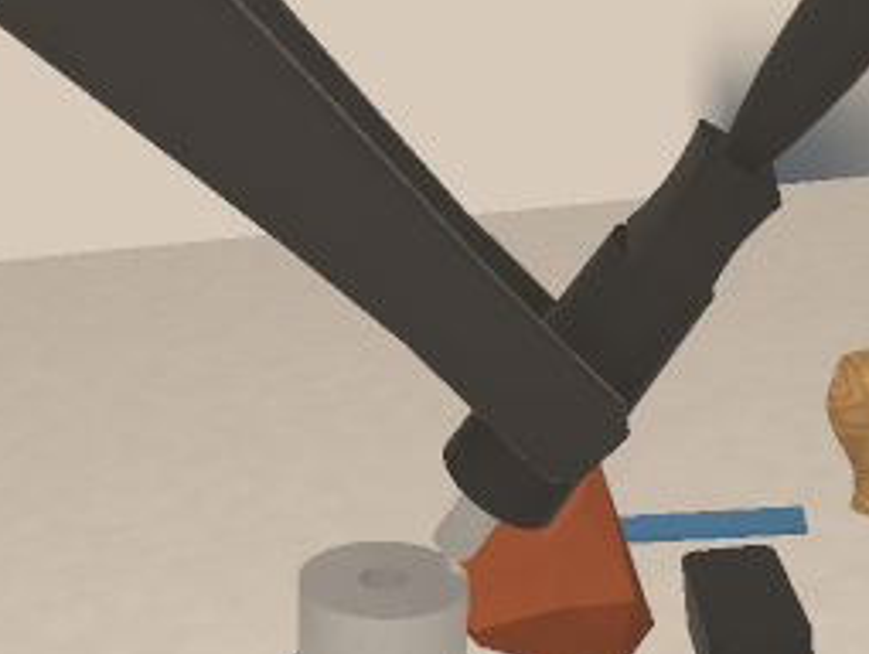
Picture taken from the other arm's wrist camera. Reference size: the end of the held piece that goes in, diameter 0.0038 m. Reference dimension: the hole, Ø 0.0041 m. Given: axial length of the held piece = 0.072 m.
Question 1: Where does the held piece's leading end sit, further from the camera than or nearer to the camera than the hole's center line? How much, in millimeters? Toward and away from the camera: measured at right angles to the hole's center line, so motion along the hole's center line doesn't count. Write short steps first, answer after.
Leading end at (451, 545), hole at (383, 578)
Gap along the axis ≈ 2.6 mm
Pushed straight in, it lands at (450, 573)
Its miss has a component of 7.3 px further from the camera
Scale that way ≈ 5.4 px/mm
Offset = 7.3 / 5.4 = 1.4 mm
=> further, 1.4 mm
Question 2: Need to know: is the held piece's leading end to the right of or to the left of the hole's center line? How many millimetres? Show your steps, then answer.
Leading end at (451, 545), hole at (383, 578)
Gap along the axis ≈ 2.6 mm
Pushed straight in, it lands at (450, 573)
Its miss has a component of 67.0 px to the right
Scale that way ≈ 11.82 px/mm
Offset = 67.0 / 11.82 = 5.7 mm
=> right, 5.7 mm
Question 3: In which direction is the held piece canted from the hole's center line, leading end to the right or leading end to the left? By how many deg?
left, 29 degrees
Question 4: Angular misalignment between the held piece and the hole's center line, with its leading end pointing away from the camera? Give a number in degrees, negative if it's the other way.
11
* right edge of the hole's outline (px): (408, 579)
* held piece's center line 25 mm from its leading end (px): (615, 326)
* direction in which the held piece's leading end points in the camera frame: [-0.50, 0.76, 0.41]
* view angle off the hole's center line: 63 degrees
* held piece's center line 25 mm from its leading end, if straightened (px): (461, 262)
